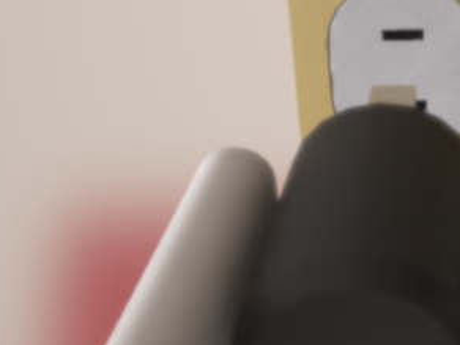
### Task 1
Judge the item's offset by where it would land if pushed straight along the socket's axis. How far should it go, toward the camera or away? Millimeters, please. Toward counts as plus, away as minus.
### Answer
+1.0 mm
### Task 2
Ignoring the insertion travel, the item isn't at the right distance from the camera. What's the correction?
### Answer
Bring it closer to the camera.
